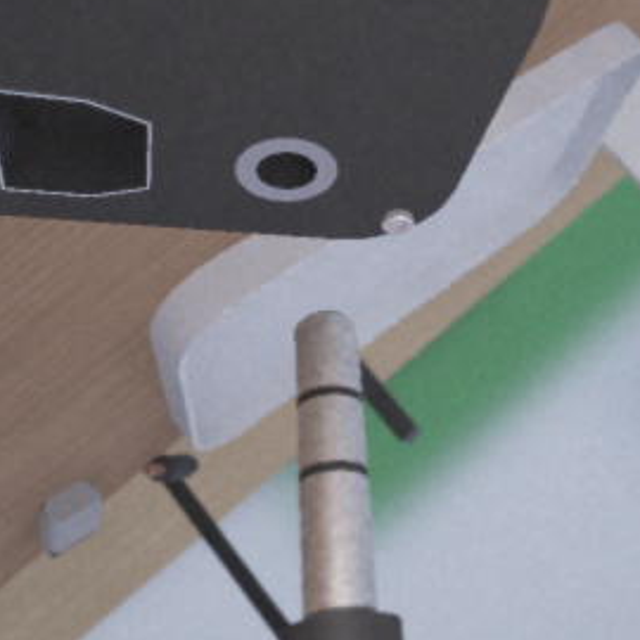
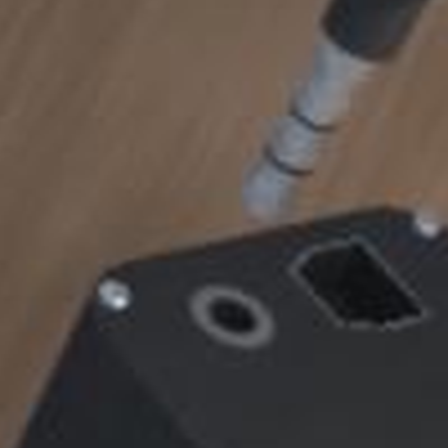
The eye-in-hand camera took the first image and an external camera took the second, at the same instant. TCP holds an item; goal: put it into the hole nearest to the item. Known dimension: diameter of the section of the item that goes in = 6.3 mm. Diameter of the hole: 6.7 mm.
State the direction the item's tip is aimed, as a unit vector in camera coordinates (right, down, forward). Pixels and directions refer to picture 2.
[-0.47, 0.74, 0.48]

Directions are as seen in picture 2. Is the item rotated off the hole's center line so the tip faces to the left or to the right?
Left

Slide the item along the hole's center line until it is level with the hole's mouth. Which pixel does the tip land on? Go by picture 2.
(206, 315)

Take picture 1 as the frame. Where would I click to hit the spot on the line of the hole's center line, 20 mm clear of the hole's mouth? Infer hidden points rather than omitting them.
(292, 329)

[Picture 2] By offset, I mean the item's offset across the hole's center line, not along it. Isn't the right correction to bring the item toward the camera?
No

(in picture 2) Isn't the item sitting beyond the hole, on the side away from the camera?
No

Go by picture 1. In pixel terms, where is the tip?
(325, 321)

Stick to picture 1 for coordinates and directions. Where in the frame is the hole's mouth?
(286, 170)

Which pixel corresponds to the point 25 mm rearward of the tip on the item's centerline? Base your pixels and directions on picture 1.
(337, 566)

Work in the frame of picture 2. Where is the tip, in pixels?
(259, 209)

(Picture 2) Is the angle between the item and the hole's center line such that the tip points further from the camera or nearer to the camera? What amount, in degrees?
Further, 1 deg

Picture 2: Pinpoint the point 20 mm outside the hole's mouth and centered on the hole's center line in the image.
(290, 200)

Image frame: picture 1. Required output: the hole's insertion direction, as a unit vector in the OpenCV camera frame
[-0.12, -0.86, 0.50]

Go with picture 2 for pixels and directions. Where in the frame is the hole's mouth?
(232, 316)

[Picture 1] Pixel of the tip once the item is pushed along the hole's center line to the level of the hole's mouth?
(317, 180)

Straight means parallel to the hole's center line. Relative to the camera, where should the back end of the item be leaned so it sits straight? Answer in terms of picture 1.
Away from the camera

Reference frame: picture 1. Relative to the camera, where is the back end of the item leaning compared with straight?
Toward the camera

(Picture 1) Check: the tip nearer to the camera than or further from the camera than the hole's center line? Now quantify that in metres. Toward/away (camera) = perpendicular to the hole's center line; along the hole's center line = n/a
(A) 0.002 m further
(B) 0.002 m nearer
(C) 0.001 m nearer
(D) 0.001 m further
A

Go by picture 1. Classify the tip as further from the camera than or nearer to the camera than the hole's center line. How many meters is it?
Further, 0.002 m
